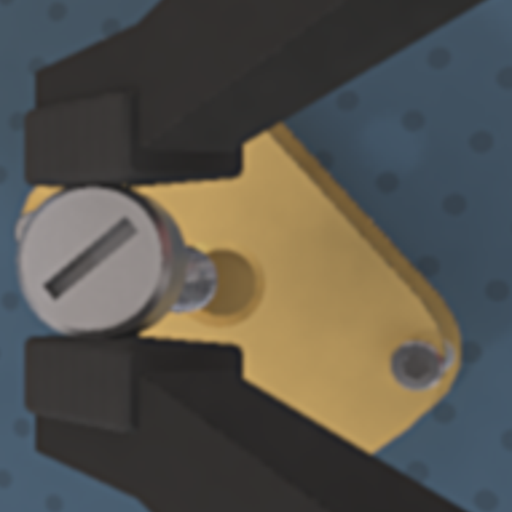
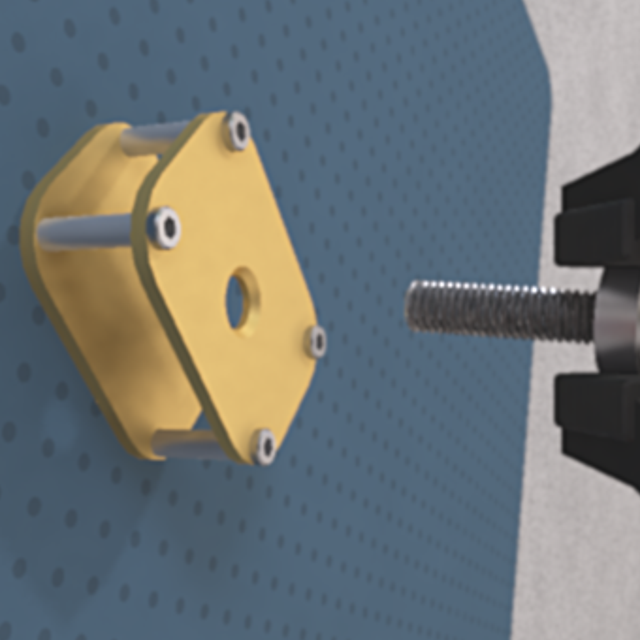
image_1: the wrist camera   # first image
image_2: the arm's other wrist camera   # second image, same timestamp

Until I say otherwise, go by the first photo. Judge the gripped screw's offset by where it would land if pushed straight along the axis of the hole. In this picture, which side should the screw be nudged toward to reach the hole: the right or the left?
It should be nudged toward the left.

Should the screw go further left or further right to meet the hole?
left

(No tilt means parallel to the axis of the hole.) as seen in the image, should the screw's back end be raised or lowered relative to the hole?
it should be lowered.

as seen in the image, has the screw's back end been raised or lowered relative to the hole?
it's been raised.

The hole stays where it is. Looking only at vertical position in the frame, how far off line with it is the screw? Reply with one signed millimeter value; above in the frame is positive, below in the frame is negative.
+1.3 mm
